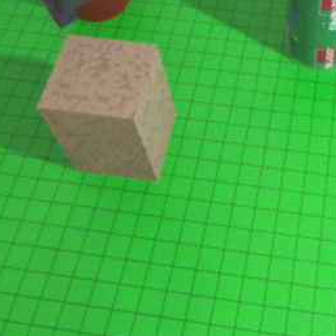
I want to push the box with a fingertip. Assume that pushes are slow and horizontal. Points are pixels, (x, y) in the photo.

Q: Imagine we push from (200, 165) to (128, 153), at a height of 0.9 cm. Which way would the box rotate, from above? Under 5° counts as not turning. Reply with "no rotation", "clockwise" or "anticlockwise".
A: clockwise

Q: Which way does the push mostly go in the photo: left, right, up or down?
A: left
